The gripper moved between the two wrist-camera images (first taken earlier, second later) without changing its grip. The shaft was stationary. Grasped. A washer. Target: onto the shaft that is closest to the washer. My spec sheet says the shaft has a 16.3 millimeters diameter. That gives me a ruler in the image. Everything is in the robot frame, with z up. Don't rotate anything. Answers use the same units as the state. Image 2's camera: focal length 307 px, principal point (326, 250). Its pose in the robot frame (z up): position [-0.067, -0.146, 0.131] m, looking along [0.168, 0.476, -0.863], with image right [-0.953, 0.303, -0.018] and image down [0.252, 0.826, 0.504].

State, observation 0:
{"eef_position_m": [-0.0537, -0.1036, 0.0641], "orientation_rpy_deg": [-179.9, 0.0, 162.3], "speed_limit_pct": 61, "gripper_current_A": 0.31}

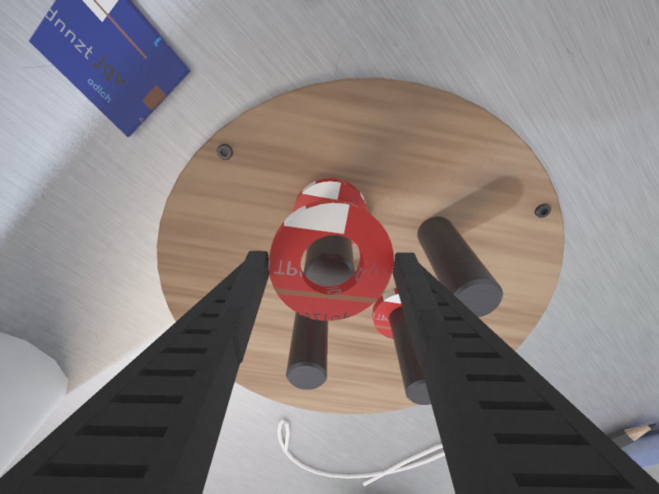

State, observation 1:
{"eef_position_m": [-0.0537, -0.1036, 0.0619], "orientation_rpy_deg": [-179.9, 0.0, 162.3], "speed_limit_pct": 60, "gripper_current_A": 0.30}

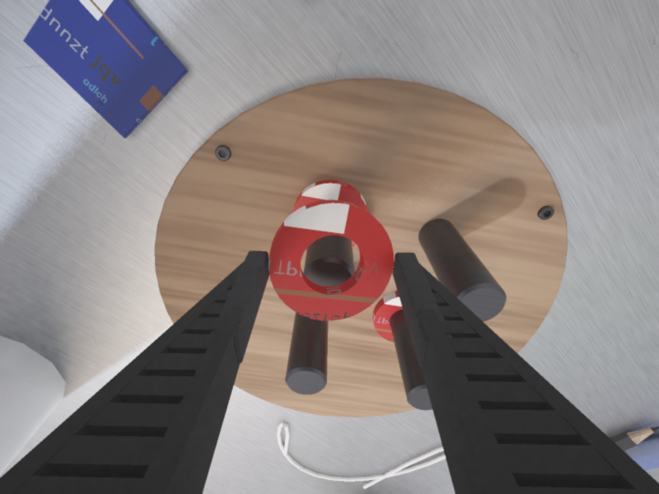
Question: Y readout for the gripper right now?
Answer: -0.1036
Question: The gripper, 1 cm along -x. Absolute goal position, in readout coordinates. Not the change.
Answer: [-0.0637, -0.1036, 0.0619]
